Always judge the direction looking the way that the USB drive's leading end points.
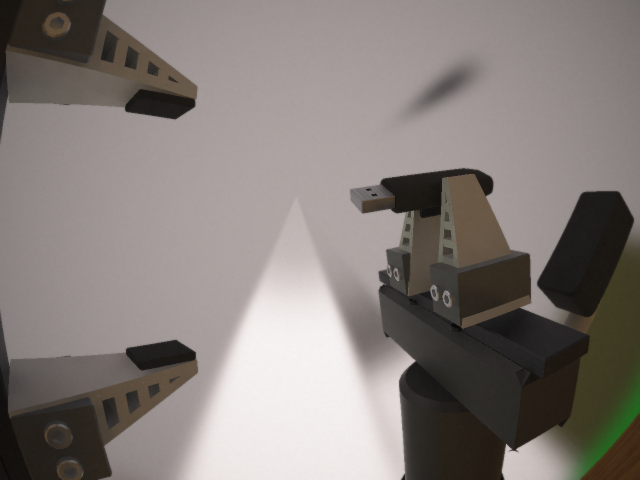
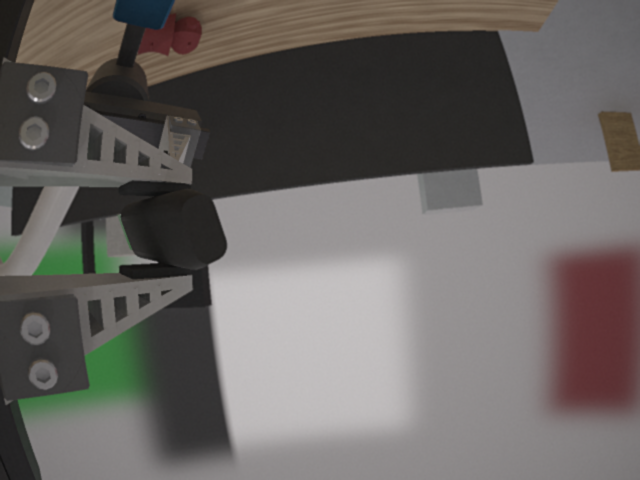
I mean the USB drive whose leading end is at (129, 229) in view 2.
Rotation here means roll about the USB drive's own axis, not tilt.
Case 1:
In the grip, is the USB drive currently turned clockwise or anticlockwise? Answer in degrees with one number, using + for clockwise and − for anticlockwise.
-22
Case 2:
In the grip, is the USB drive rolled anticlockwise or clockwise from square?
anticlockwise
